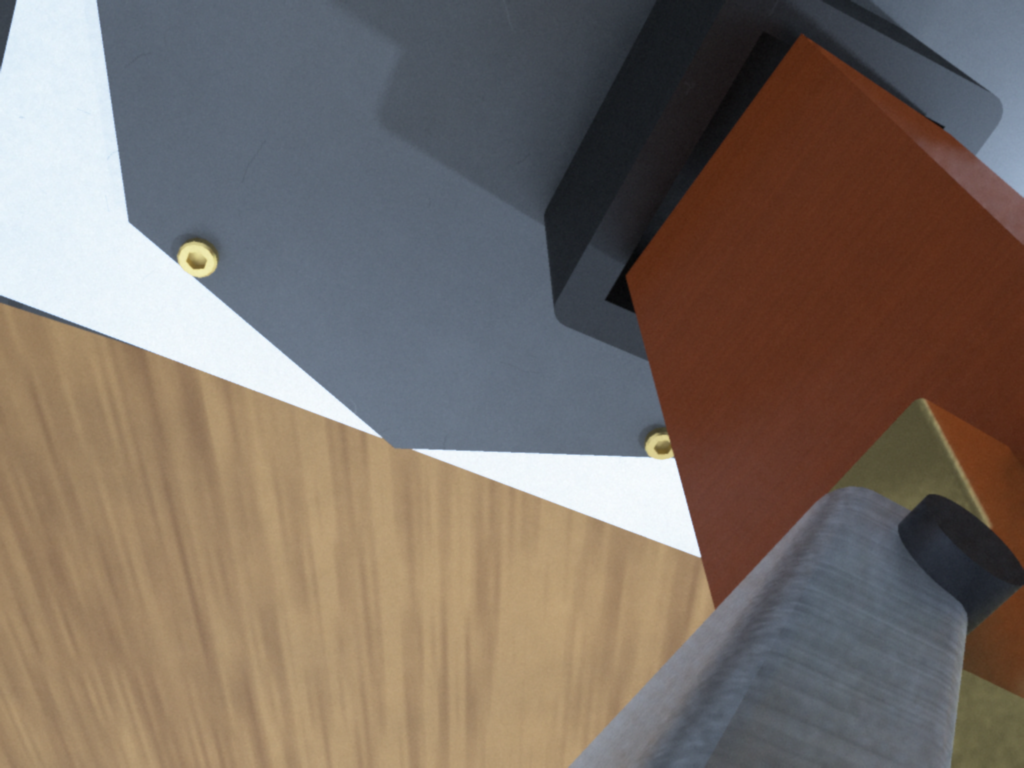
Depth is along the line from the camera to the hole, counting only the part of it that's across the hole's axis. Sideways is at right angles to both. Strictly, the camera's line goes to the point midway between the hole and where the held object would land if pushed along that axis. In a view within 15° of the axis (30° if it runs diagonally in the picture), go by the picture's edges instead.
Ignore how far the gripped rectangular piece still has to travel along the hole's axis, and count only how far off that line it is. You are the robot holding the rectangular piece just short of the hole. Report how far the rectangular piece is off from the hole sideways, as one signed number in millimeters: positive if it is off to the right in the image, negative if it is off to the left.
+2.3 mm
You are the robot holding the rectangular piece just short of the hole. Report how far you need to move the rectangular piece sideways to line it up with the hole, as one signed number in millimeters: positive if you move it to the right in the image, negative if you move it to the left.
-2.3 mm
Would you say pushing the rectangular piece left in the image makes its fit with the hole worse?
No
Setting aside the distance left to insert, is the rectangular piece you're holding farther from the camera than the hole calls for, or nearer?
Nearer
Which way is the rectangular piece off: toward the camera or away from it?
Toward the camera, 1.7 mm.
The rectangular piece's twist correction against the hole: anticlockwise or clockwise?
The twist correction is anticlockwise.
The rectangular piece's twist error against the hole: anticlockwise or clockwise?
The twist error is clockwise.
